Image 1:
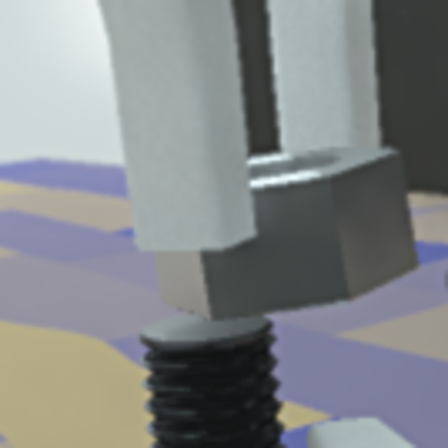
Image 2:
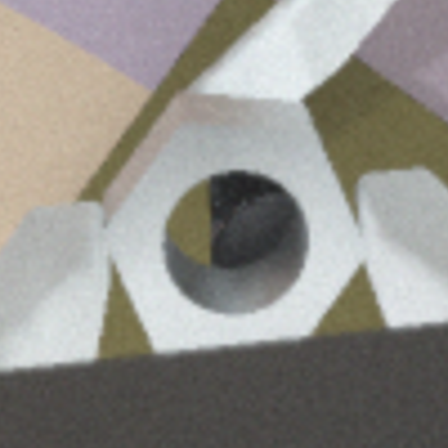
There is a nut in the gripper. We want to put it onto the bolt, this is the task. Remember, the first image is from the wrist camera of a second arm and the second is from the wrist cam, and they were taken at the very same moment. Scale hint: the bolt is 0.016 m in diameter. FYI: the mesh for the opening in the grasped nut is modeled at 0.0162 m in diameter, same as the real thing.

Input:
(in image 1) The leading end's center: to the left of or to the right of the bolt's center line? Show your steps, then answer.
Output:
Leading end at (289, 287), bolt at (205, 325)
Gap along the axis ≈ 3.4 mm
Pushed straight on, it lands at (292, 316)
Its miss has a component of 86.9 px right
Scale that way ≈ 8.84 px/mm
Offset = 86.9 / 8.84 = 9.8 mm
Answer: right
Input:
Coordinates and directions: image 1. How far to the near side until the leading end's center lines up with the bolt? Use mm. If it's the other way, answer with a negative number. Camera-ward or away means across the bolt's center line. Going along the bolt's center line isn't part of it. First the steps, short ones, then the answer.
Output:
Image 1: leading end at (289, 287), bolt at (205, 325)
Image 2: leading end at (229, 201), bolt at (274, 260)
Let g be the gap along the axis, d the offset away from image 1's camera, and s the offset to the right in image 1
s ≈ 9.8 mm
In image 1 it looks 3.3 mm out along the axis: 0.98 g + 0.22 d - 0.01 s = 3.3
In image 2 it looks -4.2 mm across the axis (right is positive): -0.93 d - 0.37 s = -4.2
Solving: g = 3.3 mm, d = 0.6 mm
Answer: +0.6
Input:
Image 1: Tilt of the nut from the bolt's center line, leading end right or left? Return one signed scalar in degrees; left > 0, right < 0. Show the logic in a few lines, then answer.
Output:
Leading end at (289, 287)
10 mm back along its center line: (274, 200)
If it were straight, that would be at (280, 199)
The difference has a component of 6.1 px left
At about 8.86 px/mm, that's 6.1 / 8.86 = 0.7 mm
Its rear end leans asin(0.7 / 10) = 4° that way, so its leading end points right
Answer: -4
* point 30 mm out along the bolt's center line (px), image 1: (180, 61)
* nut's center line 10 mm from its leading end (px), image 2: (234, 231)
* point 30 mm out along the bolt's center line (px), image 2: (290, 353)
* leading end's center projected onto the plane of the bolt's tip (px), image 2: (228, 194)
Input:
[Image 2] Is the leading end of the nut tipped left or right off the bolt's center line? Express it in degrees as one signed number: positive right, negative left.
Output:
-2
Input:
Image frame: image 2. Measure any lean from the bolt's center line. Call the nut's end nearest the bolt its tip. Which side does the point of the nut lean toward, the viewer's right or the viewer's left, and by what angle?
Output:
The viewer's left, 2°
